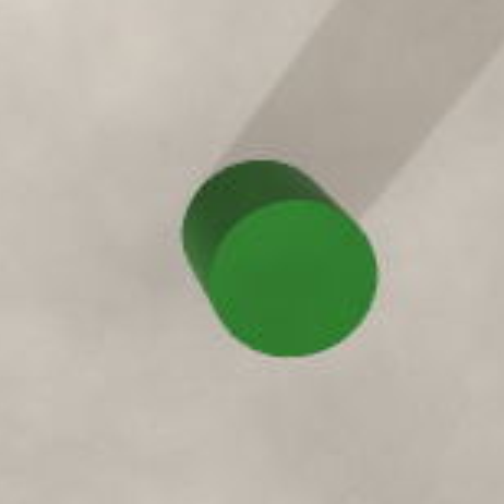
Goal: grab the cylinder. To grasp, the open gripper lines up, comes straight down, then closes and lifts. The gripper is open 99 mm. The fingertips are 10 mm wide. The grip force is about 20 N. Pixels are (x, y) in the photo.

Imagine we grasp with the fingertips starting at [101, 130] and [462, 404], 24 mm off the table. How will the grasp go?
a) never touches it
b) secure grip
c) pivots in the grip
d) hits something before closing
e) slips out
b
